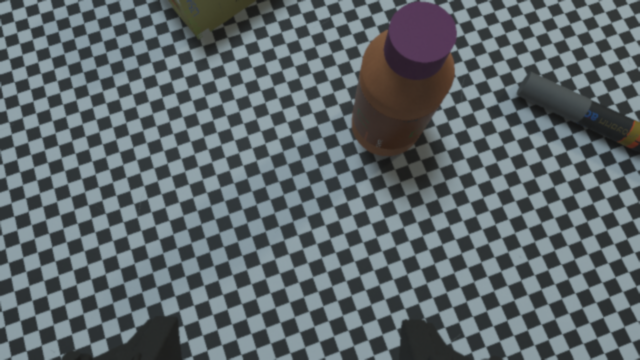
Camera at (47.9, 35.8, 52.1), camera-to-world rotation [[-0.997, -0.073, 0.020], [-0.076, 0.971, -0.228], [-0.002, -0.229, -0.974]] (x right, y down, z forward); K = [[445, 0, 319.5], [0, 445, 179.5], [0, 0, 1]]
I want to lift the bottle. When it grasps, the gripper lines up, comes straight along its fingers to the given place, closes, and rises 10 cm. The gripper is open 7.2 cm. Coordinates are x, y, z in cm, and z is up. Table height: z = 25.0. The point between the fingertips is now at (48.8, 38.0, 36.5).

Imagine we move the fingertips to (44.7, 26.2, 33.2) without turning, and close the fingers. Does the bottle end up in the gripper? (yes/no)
yes
